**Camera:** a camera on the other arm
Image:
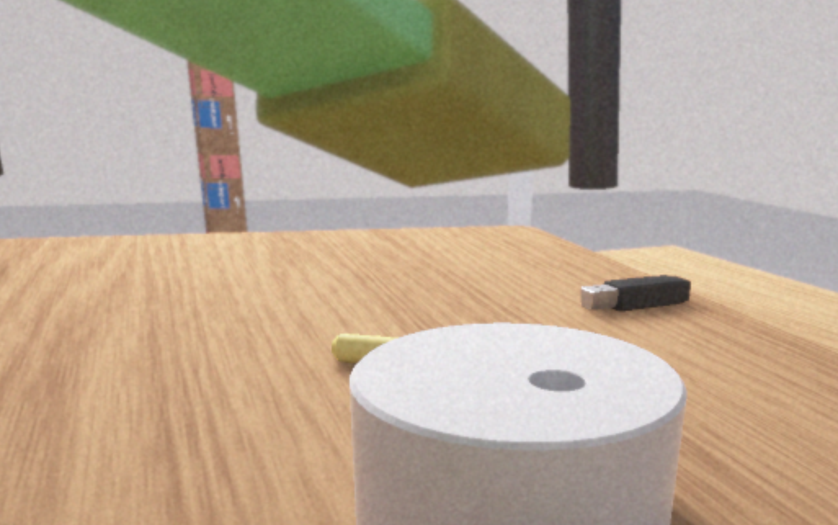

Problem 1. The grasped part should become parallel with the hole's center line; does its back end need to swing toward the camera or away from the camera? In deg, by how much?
away, 2 degrees

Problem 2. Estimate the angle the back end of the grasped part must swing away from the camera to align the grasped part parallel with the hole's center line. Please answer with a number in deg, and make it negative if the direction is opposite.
+2

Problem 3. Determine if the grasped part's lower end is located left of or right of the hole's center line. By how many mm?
right, 3.8 mm

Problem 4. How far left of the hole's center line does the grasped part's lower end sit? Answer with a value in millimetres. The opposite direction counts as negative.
-3.8

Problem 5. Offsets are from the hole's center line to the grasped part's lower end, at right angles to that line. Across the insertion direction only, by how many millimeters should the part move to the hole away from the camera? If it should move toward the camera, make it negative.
-2.9 mm

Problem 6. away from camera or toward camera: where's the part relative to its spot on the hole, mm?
away from camera, 2.9 mm

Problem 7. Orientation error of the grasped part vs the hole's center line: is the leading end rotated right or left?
right

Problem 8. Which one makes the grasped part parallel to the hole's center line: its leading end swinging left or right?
left
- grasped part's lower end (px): (593, 185)
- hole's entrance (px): (557, 380)
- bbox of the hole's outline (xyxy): [529, 370, 586, 391]
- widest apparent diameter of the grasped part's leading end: 49 px
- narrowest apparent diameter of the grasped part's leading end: 8 px
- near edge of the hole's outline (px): (556, 390)
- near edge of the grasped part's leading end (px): (593, 189)
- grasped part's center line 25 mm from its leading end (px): (594, 18)
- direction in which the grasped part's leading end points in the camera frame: [0.01, 0.92, 0.40]
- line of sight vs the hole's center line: 69 degrees

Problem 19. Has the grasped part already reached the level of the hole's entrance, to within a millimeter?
no
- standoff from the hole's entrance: 33.8 mm
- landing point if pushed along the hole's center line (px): (579, 376)
